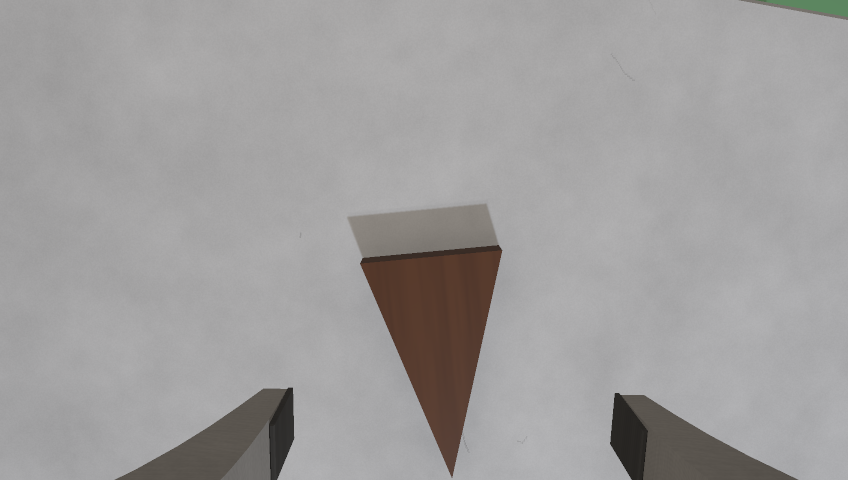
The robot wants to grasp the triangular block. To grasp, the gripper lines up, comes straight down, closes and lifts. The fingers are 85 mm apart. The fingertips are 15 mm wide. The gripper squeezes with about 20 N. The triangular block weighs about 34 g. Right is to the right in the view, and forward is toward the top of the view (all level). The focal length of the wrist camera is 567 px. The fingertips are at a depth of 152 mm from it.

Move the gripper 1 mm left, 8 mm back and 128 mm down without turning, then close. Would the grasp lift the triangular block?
No
